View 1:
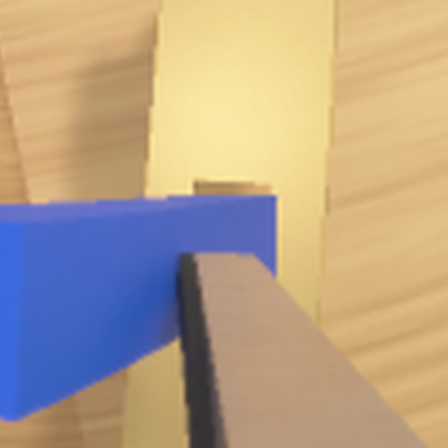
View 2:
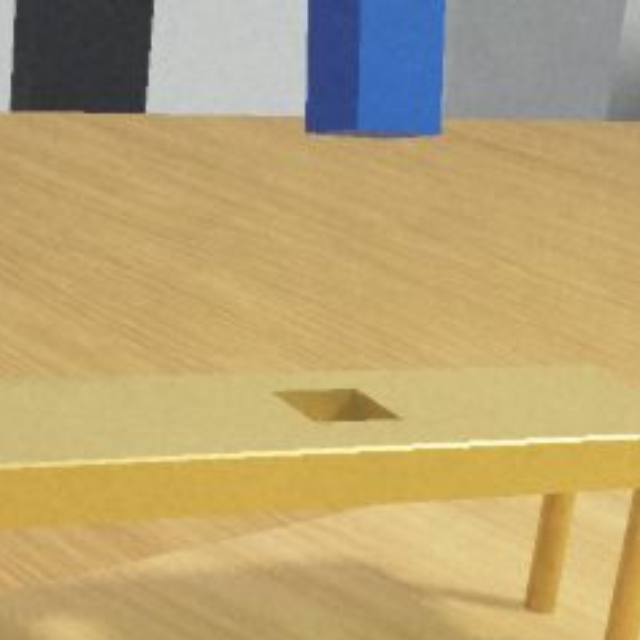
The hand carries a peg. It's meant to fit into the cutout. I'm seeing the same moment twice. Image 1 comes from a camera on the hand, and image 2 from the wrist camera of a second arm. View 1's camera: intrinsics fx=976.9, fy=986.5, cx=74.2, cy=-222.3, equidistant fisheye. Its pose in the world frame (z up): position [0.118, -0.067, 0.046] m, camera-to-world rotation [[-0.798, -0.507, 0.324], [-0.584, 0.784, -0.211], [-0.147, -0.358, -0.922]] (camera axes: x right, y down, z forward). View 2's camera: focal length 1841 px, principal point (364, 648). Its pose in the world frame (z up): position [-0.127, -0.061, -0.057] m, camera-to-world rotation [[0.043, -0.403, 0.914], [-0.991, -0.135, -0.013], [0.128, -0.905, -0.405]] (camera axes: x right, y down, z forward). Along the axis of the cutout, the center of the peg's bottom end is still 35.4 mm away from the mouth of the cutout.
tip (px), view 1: (232, 238)
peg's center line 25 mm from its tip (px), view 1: (182, 252)
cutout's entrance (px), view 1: (229, 219)
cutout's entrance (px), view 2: (336, 405)
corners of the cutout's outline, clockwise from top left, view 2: (270, 391), (355, 388), (402, 419), (315, 422)
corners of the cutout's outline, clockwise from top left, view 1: (193, 179), (269, 183), (264, 258), (187, 254)
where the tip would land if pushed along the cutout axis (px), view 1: (230, 218)
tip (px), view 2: (372, 134)
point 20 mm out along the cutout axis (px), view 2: (355, 255)
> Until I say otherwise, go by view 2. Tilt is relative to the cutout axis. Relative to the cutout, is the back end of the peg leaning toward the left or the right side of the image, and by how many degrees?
Toward the left side, 6 degrees
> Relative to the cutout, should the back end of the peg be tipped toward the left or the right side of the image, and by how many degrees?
Toward the right side, 6 degrees
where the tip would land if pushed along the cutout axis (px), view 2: (337, 405)
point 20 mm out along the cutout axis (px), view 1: (229, 229)
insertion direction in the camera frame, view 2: [-0.13, 0.91, 0.41]
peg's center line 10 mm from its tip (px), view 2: (374, 50)
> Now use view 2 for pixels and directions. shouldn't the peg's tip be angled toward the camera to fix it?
no
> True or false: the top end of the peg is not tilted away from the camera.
False
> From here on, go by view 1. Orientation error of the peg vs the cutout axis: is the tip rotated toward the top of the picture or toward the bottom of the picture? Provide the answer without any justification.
down
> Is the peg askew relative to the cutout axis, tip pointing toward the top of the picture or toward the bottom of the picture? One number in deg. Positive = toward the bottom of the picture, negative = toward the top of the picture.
+2
